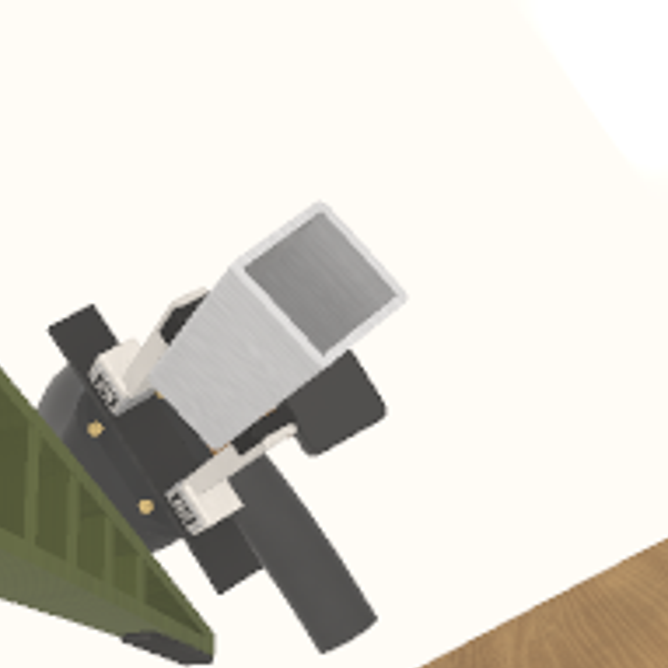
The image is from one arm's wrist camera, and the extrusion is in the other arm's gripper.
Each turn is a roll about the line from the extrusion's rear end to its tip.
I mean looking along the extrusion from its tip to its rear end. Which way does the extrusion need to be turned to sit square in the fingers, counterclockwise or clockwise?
Clockwise
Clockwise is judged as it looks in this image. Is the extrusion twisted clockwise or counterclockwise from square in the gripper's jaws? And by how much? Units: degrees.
11° counterclockwise
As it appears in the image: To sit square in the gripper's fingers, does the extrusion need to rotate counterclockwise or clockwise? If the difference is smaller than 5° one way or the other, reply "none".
Clockwise
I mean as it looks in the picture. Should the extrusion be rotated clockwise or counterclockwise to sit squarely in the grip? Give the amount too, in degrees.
11° clockwise
